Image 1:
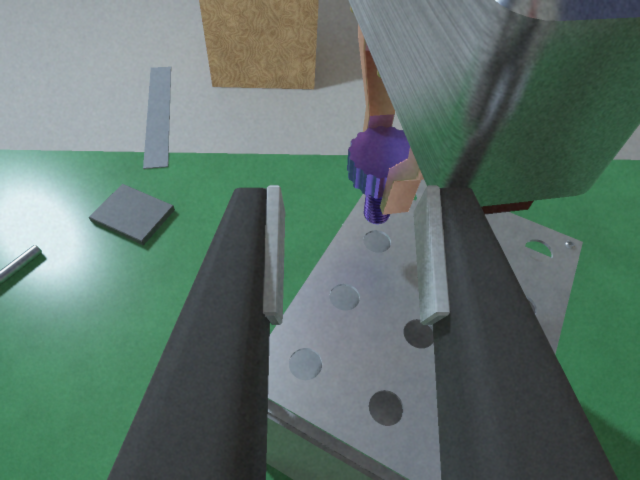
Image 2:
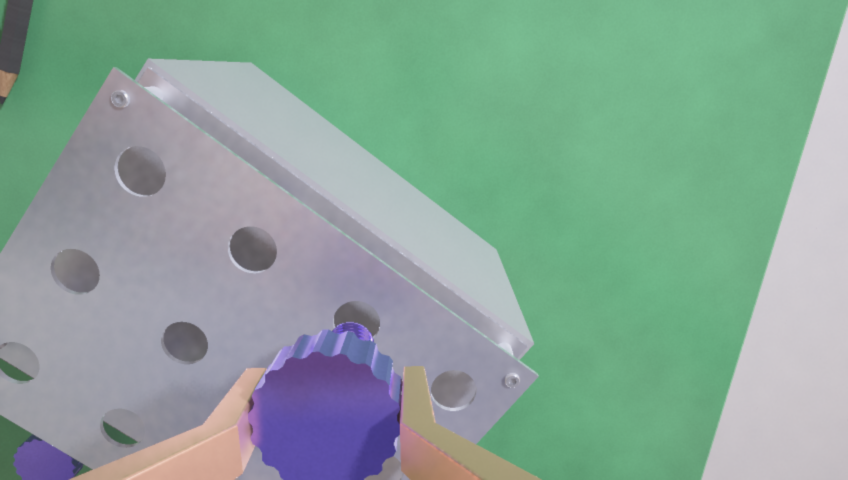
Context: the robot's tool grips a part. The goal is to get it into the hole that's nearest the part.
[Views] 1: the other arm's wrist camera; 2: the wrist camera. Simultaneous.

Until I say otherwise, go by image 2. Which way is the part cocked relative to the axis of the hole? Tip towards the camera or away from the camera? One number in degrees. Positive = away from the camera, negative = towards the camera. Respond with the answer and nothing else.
+3
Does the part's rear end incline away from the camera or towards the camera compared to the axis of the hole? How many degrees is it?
towards, 3 deg
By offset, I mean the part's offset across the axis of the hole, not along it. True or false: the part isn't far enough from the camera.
True
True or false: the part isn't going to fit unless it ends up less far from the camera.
False
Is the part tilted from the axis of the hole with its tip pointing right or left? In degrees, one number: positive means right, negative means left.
+1
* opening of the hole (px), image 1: (377, 241)
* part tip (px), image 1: (376, 214)
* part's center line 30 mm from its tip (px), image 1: (383, 167)
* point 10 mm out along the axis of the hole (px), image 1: (380, 228)
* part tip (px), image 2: (350, 343)
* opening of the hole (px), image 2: (356, 322)
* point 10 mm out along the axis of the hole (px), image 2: (352, 338)
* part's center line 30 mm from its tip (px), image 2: (331, 401)
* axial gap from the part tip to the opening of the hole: 20 mm
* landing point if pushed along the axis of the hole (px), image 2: (359, 312)
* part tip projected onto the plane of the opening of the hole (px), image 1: (370, 240)
